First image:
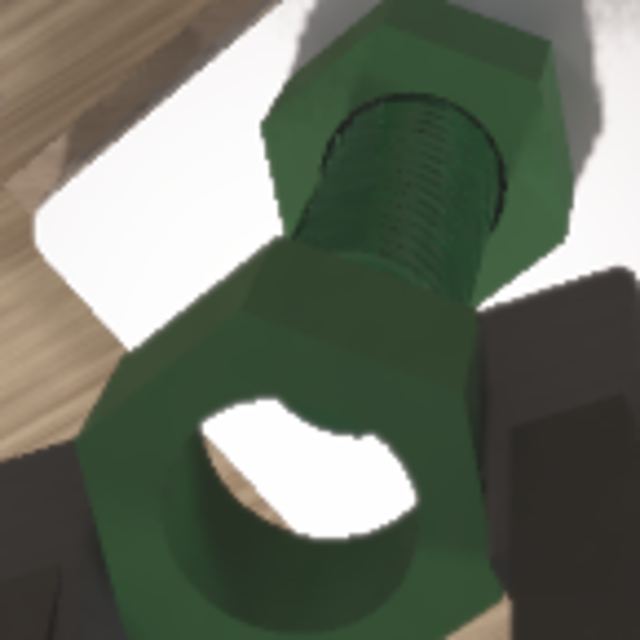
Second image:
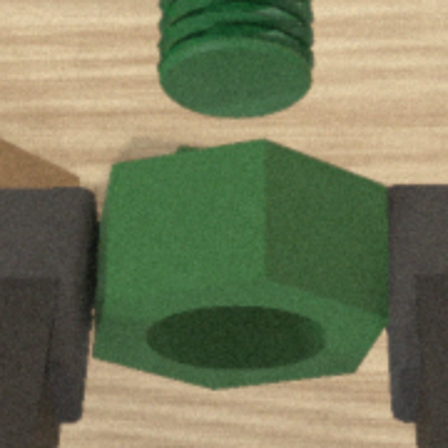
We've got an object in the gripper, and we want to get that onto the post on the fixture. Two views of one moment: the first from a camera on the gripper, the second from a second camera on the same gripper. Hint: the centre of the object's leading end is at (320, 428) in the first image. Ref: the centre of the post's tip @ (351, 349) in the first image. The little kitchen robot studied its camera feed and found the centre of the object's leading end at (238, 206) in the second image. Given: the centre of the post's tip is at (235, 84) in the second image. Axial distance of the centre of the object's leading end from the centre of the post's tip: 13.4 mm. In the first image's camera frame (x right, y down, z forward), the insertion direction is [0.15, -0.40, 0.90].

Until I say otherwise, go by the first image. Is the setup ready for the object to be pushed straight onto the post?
Yes. It's lined up and straight, so guide it straight on.
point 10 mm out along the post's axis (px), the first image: (330, 405)
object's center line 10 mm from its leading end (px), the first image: (297, 494)
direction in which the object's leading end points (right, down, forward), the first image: [0.15, -0.41, 0.90]
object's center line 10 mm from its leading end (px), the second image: (237, 303)
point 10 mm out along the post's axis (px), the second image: (235, 175)
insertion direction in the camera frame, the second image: [0.00, -0.90, 0.43]
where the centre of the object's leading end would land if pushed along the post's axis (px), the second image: (238, 84)
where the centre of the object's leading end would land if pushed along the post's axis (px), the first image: (349, 351)
